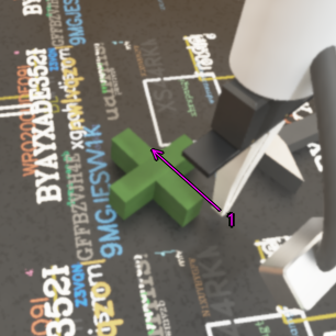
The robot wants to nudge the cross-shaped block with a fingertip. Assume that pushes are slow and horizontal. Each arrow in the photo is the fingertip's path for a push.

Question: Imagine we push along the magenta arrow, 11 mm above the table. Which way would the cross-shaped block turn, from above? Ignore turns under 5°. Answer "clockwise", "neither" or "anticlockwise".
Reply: anticlockwise
